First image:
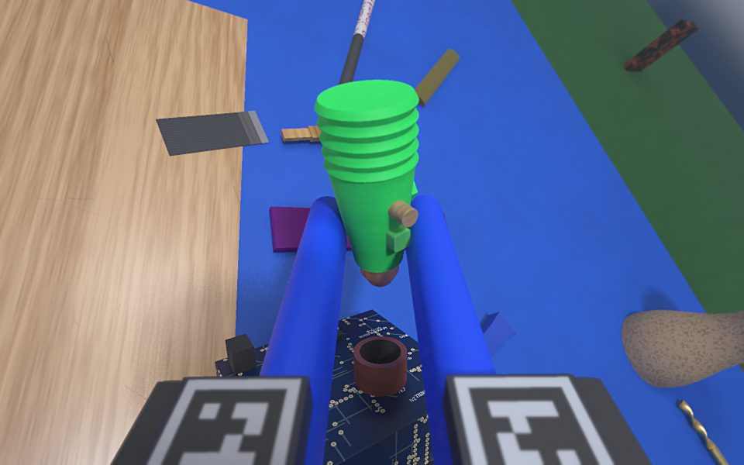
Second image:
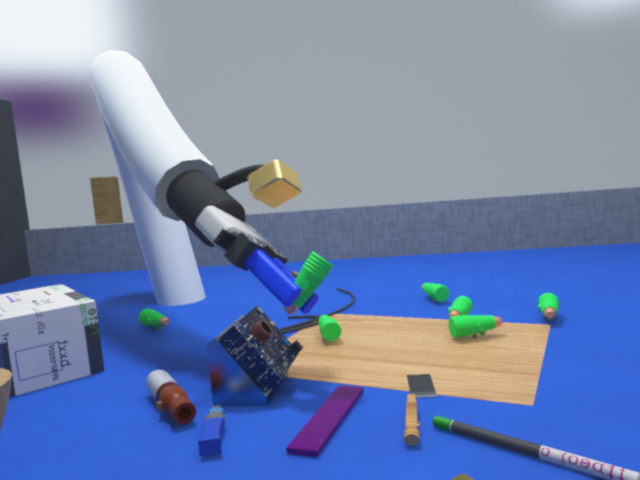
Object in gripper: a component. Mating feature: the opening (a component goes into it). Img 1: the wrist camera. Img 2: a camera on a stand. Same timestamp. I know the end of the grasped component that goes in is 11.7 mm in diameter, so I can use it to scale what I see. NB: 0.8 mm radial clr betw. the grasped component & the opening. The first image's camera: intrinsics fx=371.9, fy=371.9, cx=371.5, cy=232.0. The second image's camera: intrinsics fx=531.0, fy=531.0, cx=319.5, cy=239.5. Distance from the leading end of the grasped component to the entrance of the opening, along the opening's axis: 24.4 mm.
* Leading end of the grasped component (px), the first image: [380, 278]
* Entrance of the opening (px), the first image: [380, 351]
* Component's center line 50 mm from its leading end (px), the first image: [367, 118]
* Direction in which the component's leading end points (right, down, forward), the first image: [0.07, 0.79, 0.60]
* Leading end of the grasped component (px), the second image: [287, 312]
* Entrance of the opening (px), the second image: [266, 327]
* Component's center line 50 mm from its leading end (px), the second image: [319, 263]
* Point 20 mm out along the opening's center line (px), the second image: [282, 313]
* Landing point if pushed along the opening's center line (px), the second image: [267, 329]
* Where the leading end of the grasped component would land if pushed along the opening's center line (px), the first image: [380, 347]
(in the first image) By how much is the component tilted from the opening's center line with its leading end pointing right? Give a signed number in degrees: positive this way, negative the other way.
3
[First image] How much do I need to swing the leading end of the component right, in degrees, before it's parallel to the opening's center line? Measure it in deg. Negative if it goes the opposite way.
-3
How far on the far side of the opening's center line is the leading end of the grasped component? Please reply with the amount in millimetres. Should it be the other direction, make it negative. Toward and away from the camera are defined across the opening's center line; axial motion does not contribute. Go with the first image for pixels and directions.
2
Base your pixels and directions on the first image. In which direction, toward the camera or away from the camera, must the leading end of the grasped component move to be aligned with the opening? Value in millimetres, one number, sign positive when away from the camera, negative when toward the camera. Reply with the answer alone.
-2
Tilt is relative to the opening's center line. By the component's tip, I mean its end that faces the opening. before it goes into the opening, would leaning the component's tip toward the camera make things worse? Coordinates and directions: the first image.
no
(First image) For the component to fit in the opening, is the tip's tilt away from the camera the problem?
Yes
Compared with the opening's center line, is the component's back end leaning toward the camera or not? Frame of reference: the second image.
No
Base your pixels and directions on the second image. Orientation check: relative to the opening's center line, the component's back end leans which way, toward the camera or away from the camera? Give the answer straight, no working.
Away
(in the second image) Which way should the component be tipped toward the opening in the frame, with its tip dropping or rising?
rising
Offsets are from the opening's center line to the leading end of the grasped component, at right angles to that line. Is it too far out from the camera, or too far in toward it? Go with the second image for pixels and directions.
Too far in toward the camera, 1 mm.
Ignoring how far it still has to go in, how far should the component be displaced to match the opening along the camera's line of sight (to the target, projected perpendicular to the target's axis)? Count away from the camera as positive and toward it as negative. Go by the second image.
+1 mm
